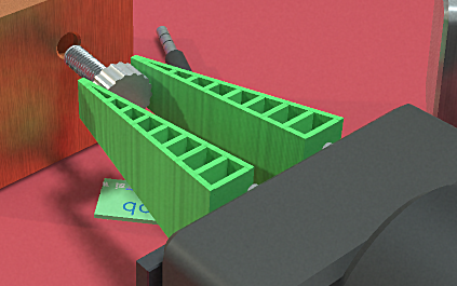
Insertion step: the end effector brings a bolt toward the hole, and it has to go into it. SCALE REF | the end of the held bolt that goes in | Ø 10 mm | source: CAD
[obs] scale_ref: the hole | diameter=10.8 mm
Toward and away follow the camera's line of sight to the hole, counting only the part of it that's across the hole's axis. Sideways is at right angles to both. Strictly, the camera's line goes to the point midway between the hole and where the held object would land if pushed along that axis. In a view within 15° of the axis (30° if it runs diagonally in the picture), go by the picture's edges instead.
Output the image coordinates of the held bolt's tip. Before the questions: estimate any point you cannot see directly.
[73, 55]
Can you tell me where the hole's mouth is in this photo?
[68, 45]
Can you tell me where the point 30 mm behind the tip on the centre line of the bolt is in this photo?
[112, 87]
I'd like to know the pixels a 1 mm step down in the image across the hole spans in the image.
2.4
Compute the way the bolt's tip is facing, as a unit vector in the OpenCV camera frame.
[-0.52, -0.44, 0.73]
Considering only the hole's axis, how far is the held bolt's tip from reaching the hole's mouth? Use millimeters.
3 mm
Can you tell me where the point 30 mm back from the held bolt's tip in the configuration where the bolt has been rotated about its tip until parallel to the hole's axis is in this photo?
[117, 85]
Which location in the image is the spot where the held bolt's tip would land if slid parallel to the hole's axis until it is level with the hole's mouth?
[68, 51]
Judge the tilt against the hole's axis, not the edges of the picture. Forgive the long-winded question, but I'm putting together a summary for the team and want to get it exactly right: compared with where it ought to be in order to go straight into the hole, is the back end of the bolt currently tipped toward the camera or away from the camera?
Toward
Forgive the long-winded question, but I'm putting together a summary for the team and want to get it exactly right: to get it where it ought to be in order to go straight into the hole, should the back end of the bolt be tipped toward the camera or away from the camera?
Away
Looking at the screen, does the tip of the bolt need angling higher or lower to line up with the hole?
Lower
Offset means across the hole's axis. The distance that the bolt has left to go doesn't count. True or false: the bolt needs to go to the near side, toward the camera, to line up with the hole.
True
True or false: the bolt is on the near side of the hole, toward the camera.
False
